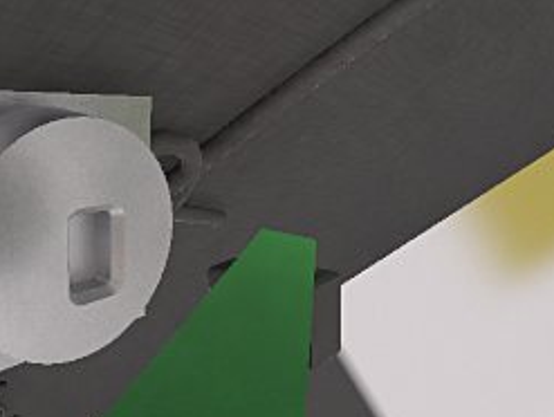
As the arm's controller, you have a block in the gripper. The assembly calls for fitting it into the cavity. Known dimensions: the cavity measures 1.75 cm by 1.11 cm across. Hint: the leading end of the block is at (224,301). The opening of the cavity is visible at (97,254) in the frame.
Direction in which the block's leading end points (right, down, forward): [-0.89, -0.16, 0.42]
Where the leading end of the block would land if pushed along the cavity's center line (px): (101,254)
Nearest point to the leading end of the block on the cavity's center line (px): (221,302)

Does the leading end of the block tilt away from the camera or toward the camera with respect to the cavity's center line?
Away

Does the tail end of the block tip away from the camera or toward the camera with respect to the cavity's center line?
Toward

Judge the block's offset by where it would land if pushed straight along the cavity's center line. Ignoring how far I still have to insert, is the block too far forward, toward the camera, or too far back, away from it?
It's too far back.

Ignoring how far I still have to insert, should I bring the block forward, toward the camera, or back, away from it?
I should bring it forward.

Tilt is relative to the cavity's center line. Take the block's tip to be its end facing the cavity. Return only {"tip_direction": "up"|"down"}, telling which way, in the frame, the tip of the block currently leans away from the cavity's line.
{"tip_direction": "down"}

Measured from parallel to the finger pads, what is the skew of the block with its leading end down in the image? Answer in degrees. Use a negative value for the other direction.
14

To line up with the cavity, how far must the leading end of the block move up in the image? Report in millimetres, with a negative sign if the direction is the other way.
0
